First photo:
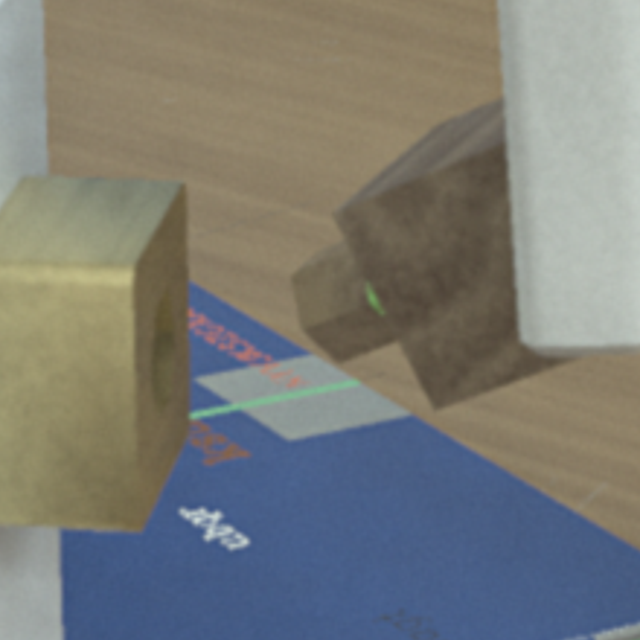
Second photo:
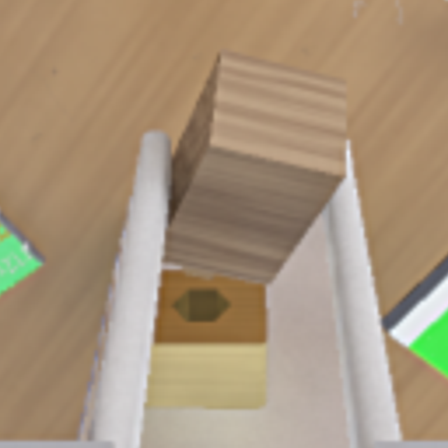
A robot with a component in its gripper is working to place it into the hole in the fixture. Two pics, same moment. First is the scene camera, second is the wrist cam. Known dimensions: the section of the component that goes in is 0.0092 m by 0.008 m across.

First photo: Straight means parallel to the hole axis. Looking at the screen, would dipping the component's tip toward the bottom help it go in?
No
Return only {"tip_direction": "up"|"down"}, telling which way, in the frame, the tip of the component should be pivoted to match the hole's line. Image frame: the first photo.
{"tip_direction": "up"}
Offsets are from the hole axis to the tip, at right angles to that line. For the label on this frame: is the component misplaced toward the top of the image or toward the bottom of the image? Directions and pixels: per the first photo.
Top
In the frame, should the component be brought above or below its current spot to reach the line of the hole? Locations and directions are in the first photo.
Below
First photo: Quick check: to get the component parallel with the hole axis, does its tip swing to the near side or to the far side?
Near side
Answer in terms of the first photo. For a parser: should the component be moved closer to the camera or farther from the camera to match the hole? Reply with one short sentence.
It should be moved farther from the camera.
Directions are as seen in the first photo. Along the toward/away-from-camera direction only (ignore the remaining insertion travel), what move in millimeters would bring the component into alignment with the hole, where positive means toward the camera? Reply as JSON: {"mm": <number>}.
{"mm": -1.5}
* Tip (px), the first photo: (325, 308)
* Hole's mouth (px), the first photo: (163, 353)
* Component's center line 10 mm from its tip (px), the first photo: (428, 267)
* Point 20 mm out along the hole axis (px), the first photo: (418, 364)
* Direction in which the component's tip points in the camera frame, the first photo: [-0.75, 0.31, 0.58]
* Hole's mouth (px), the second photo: (201, 304)
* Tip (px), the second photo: (199, 256)
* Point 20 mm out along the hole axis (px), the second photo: (200, 205)
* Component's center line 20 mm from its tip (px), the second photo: (232, 197)
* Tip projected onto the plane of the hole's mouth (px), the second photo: (200, 319)
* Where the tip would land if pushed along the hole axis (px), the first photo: (161, 301)
